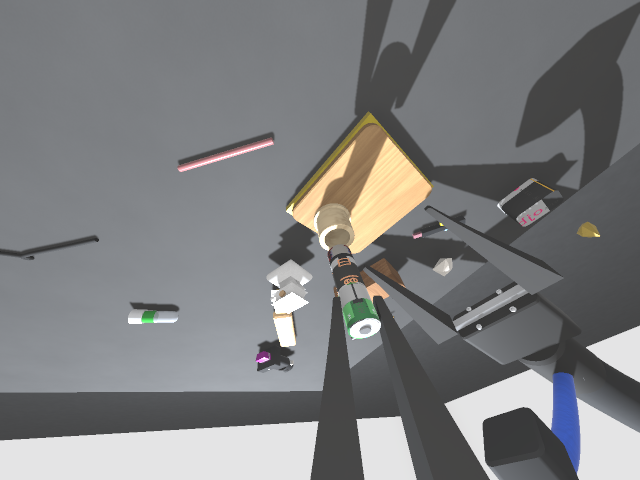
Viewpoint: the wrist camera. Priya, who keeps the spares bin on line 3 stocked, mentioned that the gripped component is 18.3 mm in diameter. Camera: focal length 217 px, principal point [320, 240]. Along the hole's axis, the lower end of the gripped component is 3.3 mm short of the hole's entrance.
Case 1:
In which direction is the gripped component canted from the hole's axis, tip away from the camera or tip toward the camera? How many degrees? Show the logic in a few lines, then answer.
If it were straight, the gripped component would be seen about 46° from end-on
It's seen about 41° from end-on
Its back end leans 46 - 41 = 5° toward the camera, so its tip points away from the camera
Answer: Away, 5°
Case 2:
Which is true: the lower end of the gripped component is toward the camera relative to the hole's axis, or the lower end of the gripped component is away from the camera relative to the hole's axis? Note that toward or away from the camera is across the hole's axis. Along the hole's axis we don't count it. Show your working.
Tip at [338, 253], hole at [337, 238]
Gap along the axis ≈ 3.3 mm
Pushed straight in, it lands at [338, 250]
Its miss has a component of 11.5 px away from the camera
Scale that way ≈ 0.94 px/mm
Offset = 11.5 / 0.94 = 12.2 mm
Answer: Away
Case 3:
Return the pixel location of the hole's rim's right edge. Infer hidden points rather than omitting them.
[349, 235]
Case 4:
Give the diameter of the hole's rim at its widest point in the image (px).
26 px
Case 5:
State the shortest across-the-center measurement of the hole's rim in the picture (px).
19 px
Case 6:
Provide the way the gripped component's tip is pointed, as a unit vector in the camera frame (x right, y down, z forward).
[-0.14, -0.57, 0.81]
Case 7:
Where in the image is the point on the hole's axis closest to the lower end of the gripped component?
[338, 241]
